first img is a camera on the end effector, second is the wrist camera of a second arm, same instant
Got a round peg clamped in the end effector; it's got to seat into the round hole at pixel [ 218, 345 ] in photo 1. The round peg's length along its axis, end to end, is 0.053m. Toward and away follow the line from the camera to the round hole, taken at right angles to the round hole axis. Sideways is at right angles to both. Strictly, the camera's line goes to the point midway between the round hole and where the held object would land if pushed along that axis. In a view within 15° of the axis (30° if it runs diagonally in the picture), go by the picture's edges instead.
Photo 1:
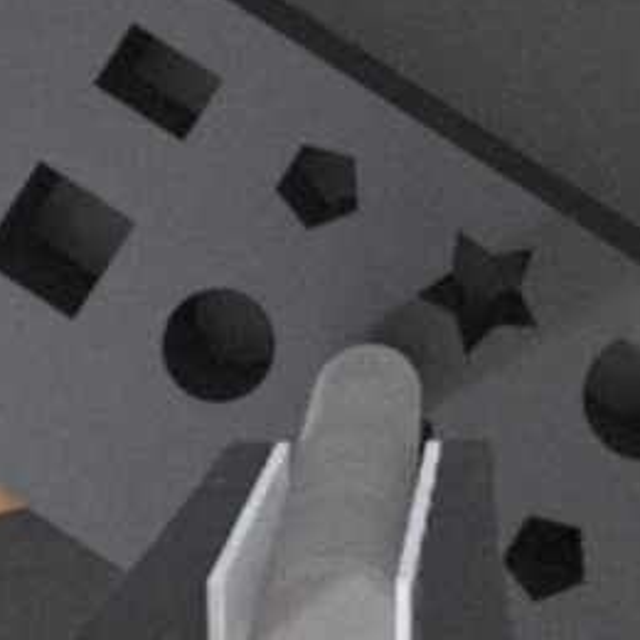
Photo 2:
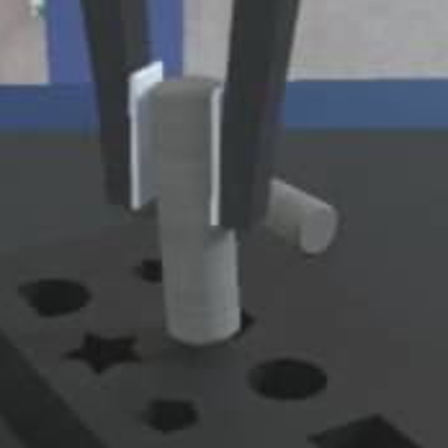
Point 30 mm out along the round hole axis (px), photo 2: (291, 248)
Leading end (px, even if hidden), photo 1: (368, 394)
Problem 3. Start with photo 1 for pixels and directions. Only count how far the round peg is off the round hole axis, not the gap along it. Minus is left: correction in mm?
-23 mm
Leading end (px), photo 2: (204, 330)
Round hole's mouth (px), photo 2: (287, 379)
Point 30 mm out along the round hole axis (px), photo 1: (144, 437)
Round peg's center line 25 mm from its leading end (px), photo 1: (353, 485)
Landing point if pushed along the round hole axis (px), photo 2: (204, 340)
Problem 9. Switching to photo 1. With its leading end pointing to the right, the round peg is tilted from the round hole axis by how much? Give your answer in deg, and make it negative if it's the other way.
-5
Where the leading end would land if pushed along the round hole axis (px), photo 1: (371, 387)
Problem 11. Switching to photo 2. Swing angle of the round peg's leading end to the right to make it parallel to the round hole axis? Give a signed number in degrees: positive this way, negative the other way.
-4
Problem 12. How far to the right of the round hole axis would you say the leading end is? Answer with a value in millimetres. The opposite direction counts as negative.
-18
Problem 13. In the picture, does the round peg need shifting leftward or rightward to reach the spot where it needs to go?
It needs shifting rightward.
